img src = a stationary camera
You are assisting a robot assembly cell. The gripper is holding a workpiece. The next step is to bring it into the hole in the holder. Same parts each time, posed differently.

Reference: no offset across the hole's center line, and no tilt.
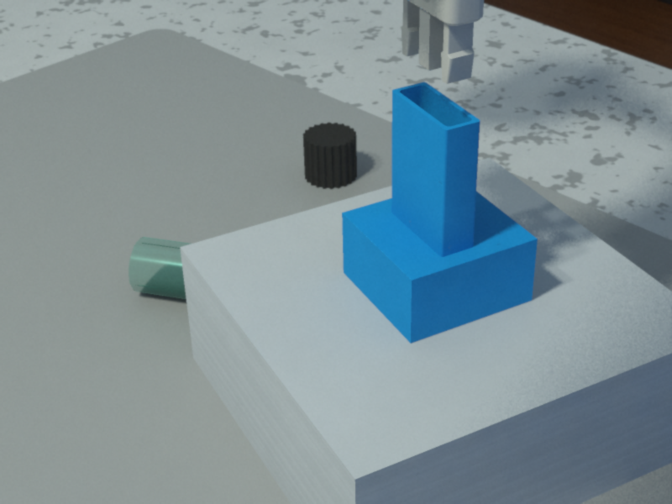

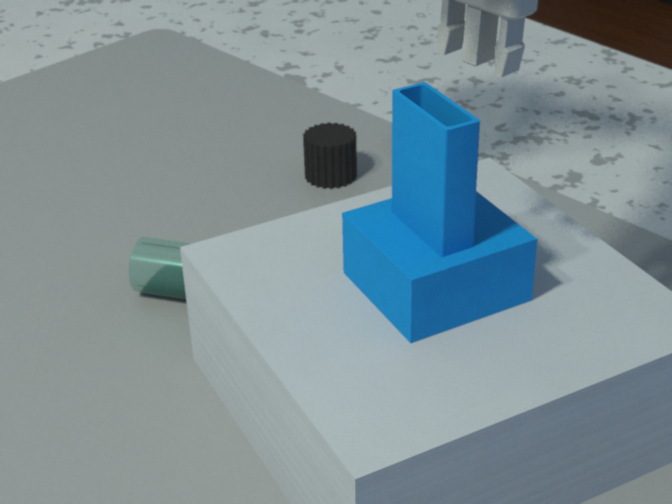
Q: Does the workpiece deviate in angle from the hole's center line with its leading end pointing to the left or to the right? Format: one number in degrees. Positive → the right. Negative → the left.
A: -2
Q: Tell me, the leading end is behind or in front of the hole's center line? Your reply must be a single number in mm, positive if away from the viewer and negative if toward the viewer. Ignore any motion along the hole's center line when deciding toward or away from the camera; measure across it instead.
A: 7
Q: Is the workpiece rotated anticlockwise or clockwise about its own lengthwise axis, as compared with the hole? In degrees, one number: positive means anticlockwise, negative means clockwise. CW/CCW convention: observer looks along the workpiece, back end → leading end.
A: 16
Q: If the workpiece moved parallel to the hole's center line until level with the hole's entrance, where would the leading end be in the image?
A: (476, 94)
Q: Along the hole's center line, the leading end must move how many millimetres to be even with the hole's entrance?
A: 10 mm

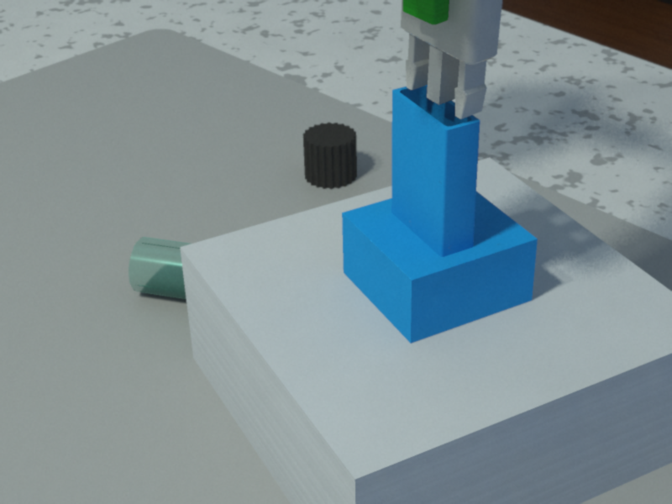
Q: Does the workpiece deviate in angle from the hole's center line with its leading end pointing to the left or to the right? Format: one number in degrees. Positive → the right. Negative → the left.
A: -2
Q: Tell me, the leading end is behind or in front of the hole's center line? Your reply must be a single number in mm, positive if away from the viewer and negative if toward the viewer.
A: 0
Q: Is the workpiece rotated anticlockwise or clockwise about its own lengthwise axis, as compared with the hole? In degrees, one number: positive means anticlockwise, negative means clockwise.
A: 9
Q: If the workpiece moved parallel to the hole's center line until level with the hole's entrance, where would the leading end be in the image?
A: (443, 105)
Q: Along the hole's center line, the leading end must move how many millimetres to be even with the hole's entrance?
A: 2 mm

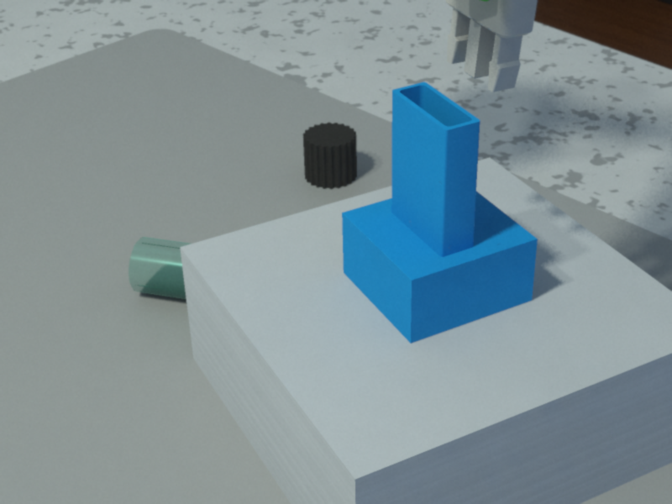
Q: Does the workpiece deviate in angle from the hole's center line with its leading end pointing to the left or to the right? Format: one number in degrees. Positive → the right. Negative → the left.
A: -4
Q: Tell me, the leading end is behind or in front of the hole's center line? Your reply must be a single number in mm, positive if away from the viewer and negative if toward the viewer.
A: 15
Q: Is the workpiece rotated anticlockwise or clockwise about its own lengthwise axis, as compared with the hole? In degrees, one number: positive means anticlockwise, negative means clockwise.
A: 1
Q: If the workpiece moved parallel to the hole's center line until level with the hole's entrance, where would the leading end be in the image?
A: (479, 82)
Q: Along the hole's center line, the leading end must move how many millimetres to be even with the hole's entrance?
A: 3 mm

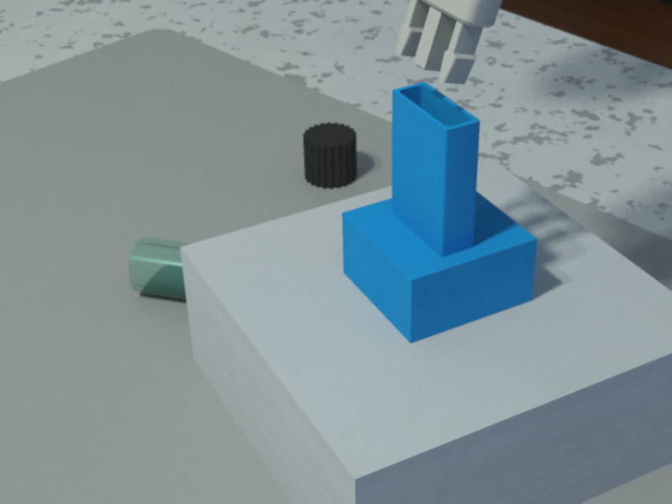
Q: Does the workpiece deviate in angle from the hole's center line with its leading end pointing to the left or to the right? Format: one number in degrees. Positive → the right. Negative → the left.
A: -15
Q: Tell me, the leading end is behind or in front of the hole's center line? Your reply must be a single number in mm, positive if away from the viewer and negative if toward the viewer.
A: 3
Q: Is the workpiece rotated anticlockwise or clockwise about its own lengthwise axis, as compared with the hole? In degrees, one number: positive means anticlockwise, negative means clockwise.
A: 4
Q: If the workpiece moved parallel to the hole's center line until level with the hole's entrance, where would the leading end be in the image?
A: (428, 99)
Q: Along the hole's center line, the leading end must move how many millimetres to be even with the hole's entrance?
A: 9 mm

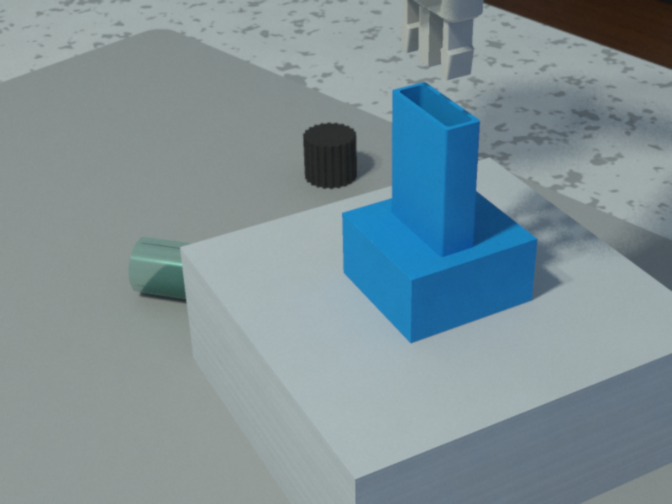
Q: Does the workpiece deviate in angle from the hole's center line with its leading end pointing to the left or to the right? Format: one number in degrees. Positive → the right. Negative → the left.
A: 0
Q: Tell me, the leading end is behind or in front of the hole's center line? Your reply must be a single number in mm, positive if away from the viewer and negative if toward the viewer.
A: 0
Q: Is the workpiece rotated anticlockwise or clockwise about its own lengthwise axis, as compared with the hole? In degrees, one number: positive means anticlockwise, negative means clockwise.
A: 0
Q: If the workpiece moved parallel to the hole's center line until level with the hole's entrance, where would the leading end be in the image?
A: (434, 104)
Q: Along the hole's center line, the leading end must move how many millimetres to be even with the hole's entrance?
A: 13 mm

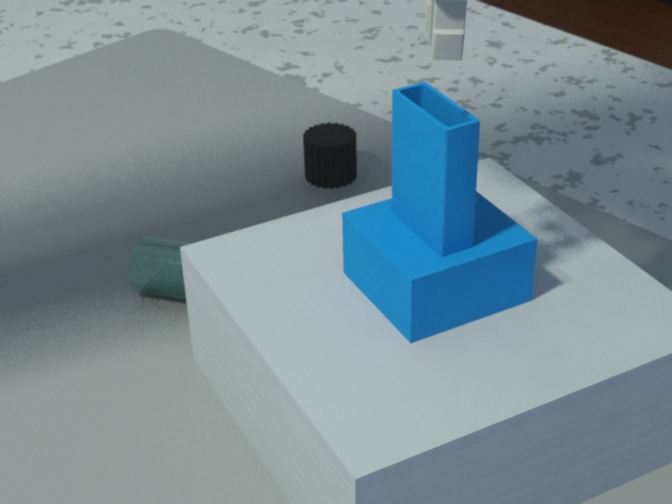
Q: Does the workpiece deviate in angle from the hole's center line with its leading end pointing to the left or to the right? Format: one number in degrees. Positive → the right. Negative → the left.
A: -2
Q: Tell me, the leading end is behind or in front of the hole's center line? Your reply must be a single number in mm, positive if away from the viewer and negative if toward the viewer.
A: -3
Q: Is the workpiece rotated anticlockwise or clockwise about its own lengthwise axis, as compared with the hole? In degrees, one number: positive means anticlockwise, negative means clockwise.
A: -27
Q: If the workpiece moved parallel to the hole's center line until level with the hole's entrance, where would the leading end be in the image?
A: (440, 109)
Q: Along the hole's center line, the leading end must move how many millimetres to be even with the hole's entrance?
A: 19 mm
